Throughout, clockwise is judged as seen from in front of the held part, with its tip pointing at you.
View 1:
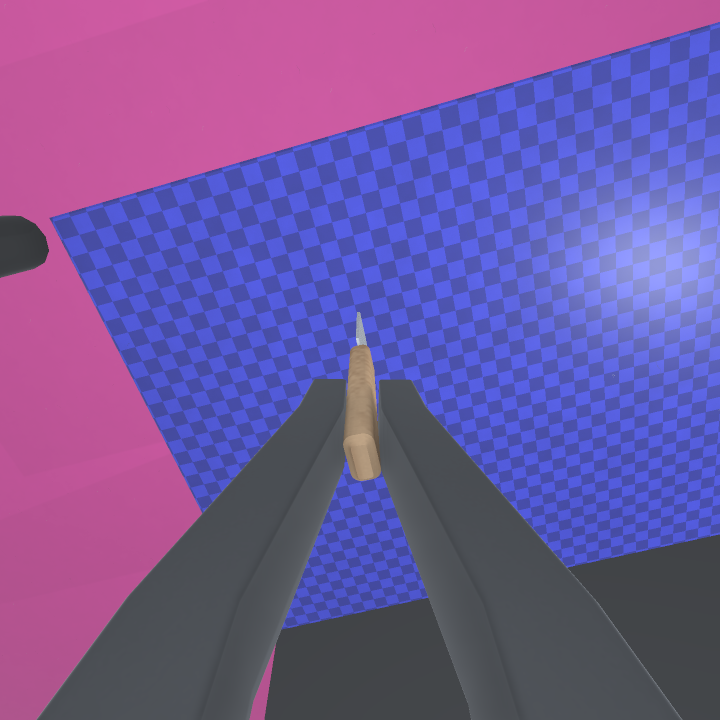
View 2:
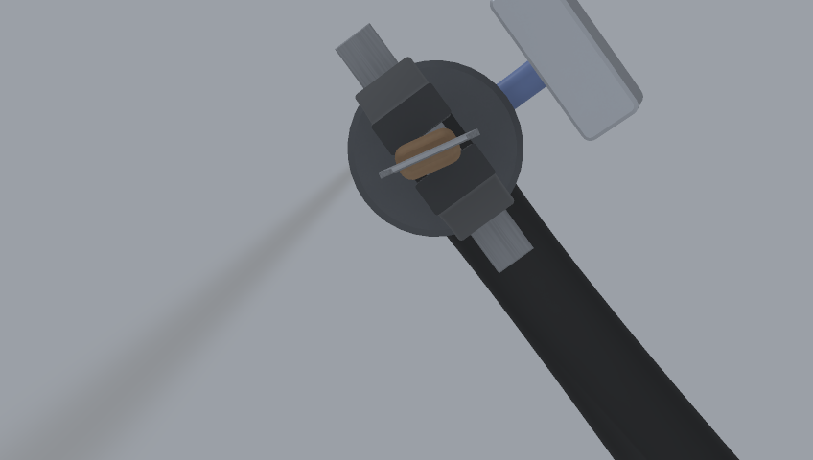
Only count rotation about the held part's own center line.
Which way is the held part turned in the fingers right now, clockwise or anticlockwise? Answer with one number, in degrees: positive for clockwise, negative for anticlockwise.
12
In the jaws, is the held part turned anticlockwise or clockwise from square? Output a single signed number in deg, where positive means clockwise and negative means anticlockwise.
12
